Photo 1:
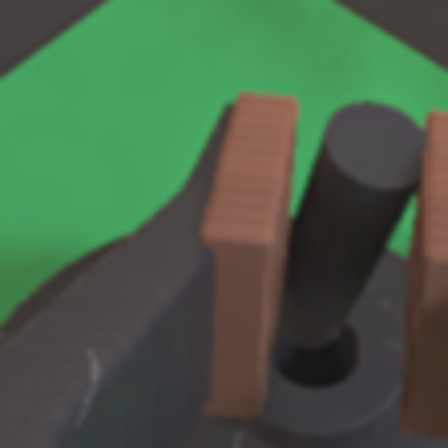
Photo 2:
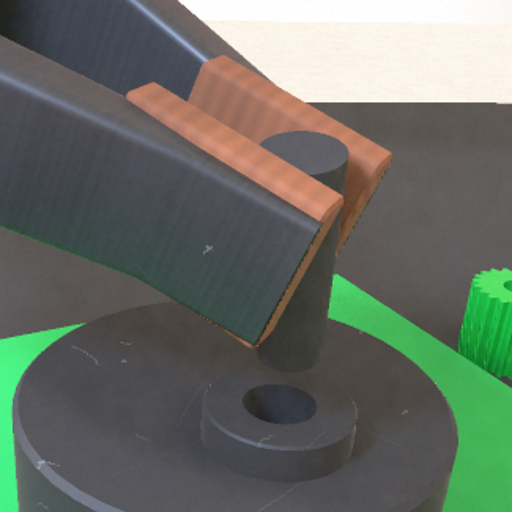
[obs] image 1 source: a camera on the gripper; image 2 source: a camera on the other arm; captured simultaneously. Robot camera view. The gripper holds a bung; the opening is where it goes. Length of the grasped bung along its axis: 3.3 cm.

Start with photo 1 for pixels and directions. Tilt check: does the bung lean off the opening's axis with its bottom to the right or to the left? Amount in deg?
Left, 12°
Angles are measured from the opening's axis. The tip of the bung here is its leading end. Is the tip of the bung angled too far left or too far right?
Too far left
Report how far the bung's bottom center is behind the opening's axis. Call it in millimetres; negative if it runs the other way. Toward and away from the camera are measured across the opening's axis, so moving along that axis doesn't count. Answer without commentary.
0.0
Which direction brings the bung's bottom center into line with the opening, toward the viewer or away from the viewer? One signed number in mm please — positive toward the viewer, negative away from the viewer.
0.0
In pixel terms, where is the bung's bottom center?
[304, 312]
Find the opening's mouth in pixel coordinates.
[315, 349]
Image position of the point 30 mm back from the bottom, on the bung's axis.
[371, 161]
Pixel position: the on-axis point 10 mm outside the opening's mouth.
[318, 307]
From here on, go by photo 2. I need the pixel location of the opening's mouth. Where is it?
[279, 403]
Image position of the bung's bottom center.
[289, 350]
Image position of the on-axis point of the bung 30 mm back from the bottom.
[300, 173]
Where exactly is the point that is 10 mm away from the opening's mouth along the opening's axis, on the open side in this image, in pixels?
[286, 347]
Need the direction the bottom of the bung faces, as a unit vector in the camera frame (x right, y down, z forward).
[0.05, 0.74, 0.67]
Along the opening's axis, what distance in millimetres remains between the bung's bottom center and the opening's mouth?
8.5 mm
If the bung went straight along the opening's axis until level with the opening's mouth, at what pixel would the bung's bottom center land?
[283, 398]
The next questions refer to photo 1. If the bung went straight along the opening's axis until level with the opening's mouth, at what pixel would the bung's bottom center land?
[301, 348]
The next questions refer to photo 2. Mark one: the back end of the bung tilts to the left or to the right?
left
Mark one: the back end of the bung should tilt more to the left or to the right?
right
